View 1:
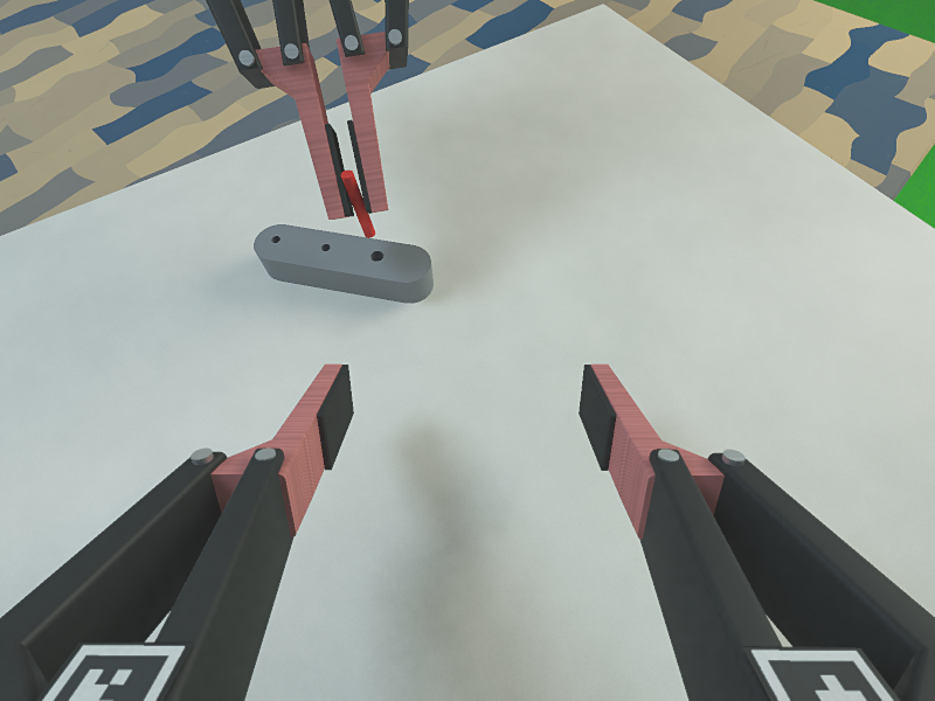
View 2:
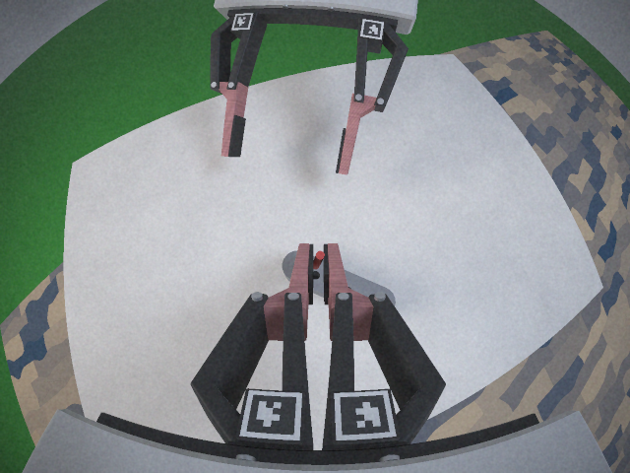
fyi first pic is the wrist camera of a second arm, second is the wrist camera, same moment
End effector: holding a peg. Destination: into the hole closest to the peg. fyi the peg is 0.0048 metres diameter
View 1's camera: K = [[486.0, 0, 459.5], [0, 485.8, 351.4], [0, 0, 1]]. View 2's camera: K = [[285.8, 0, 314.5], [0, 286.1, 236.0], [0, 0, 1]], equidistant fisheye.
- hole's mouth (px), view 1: (377, 256)
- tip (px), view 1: (370, 233)
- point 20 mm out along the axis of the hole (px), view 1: (368, 224)
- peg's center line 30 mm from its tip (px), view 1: (347, 174)
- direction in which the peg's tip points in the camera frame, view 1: [0.13, 0.52, 0.84]
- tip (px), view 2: (315, 265)
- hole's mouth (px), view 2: (315, 275)
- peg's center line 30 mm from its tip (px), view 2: (320, 255)
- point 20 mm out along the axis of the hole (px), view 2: (315, 267)
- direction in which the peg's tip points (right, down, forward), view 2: [-0.08, 0.28, 0.96]
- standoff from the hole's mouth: 16.9 mm
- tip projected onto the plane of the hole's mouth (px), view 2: (315, 272)
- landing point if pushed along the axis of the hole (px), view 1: (377, 260)
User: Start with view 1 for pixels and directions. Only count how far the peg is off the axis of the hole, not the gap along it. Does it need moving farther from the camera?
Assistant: Yes.
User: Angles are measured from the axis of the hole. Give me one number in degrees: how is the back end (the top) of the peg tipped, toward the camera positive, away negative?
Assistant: -5°
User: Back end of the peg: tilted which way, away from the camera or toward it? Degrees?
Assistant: Away from the camera, 5°
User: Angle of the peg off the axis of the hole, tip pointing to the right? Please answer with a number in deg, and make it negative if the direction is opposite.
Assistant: +5
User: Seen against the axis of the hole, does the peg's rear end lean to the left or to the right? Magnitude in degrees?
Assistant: left, 5 degrees
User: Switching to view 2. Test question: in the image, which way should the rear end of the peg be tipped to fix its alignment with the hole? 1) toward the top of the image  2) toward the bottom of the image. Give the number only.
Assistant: 1
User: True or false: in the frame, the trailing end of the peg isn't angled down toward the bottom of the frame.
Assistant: False
